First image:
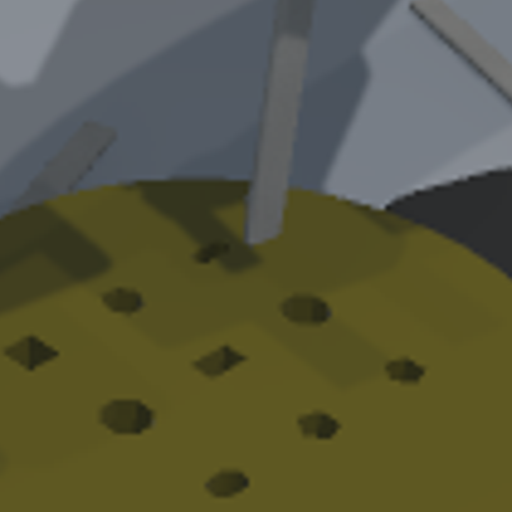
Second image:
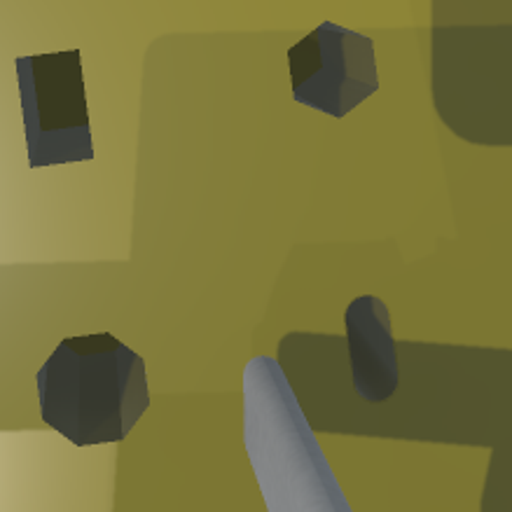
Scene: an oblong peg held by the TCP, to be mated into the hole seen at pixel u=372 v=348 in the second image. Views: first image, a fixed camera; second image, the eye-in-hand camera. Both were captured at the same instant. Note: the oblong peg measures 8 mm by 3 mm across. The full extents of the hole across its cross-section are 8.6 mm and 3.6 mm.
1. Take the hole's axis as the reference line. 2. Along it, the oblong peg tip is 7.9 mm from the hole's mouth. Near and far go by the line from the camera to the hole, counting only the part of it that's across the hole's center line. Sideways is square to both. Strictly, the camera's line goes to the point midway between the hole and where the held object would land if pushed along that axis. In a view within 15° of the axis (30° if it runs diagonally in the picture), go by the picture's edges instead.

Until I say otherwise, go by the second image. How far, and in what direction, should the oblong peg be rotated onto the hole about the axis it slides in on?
7 degrees counterclockwise
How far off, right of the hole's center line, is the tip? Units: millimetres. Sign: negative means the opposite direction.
-10
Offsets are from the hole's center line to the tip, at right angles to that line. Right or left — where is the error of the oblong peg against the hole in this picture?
Left
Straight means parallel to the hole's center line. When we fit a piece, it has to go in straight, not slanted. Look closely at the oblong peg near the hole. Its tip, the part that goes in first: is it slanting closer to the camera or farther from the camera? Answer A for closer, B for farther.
A
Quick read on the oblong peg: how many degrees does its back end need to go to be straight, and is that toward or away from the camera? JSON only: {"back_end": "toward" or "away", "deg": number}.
{"back_end": "toward", "deg": 3}
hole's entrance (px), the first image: [211, 251]
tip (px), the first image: [261, 238]
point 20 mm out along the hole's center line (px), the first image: [221, 160]
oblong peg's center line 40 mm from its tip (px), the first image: [289, 44]
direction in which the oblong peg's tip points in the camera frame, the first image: [-0.12, 0.81, 0.57]
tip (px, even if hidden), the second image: [262, 405]
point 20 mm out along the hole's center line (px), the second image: [421, 412]
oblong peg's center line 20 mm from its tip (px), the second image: [301, 497]
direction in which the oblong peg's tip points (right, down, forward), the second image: [-0.04, -0.02, 1.00]
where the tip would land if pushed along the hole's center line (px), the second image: [252, 380]
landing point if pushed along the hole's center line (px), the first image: [256, 274]
